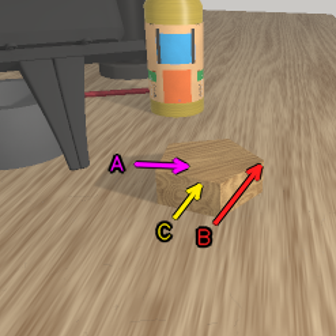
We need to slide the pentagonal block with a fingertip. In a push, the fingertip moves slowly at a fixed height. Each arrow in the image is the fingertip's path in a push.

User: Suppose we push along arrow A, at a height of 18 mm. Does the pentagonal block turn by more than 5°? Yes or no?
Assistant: No

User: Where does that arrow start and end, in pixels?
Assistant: From (136, 164) to (186, 166)
